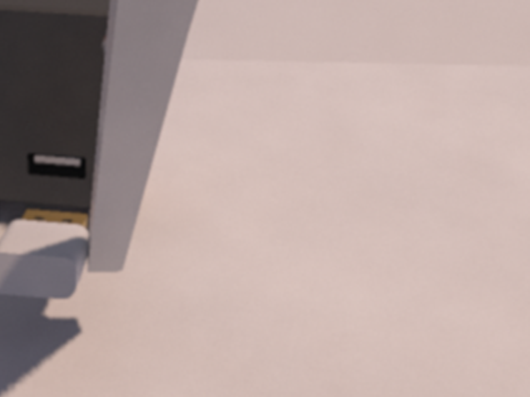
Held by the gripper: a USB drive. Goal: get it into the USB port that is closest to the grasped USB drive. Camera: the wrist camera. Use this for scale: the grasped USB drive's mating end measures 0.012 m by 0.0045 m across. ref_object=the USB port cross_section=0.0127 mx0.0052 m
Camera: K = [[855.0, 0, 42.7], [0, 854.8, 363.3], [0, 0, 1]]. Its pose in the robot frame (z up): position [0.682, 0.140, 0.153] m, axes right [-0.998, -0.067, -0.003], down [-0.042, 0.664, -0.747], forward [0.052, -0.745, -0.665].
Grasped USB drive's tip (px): (56, 222)
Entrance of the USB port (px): (56, 166)
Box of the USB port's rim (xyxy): [26, 152, 86, 179]
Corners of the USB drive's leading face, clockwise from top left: (26, 209), (87, 214), (86, 236), (26, 231)
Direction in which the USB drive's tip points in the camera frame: [0.14, -0.42, 0.89]
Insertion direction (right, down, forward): [0.17, -0.66, 0.73]
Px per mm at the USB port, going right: 4.7
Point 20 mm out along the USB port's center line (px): (39, 216)
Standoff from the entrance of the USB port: 18.7 mm
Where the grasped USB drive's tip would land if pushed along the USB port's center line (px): (71, 175)
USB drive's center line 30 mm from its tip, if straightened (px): (27, 317)

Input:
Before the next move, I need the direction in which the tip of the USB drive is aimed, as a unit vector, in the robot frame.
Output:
[-0.08, -0.96, -0.28]

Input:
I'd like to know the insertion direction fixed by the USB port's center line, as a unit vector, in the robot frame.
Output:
[-0.11, -0.99, 0.00]

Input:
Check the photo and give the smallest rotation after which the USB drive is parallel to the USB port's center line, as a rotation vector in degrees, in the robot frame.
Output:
[-16, 2, -1]

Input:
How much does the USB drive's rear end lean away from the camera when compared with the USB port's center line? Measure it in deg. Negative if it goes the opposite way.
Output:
-16

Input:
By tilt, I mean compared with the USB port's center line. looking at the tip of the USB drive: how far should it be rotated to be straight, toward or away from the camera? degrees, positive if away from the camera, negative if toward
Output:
-16°

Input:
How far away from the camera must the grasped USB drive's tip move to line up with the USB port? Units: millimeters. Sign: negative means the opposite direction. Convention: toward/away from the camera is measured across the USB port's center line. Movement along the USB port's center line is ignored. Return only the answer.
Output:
-1.1

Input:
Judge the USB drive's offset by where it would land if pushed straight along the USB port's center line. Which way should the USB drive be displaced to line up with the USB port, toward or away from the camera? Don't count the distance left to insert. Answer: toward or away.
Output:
toward

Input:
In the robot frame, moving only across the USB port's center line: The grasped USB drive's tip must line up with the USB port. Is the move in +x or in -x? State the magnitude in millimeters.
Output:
+x, 3.1 mm

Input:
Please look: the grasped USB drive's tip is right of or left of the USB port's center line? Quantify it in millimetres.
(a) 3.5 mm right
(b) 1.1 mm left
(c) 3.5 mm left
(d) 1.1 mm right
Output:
a

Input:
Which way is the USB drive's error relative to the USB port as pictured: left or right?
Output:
Right
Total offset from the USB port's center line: 3.7 mm
